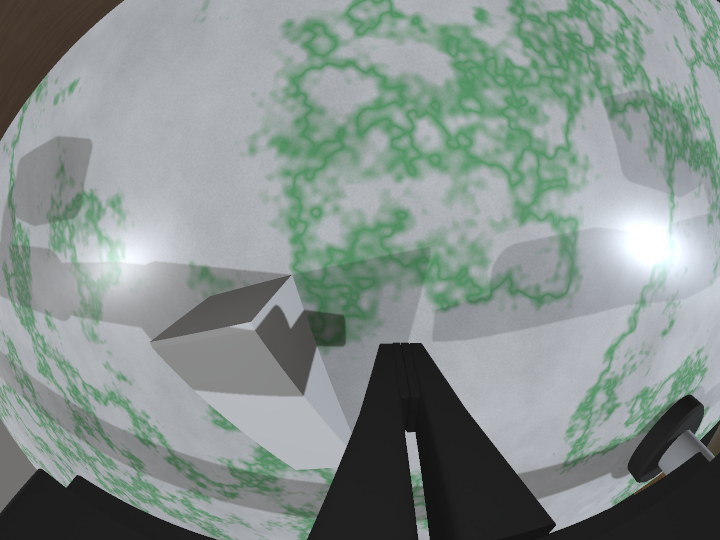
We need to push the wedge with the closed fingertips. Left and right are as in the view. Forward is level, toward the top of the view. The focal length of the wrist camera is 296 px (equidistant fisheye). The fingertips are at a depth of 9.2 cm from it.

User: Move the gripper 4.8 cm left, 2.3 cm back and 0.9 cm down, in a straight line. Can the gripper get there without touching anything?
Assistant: No

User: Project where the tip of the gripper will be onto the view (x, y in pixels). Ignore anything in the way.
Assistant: (271, 391)

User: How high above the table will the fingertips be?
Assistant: 0.8 cm

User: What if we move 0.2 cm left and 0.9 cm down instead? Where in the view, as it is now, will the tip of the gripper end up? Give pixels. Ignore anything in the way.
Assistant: (392, 345)

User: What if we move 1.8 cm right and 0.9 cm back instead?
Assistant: (448, 380)
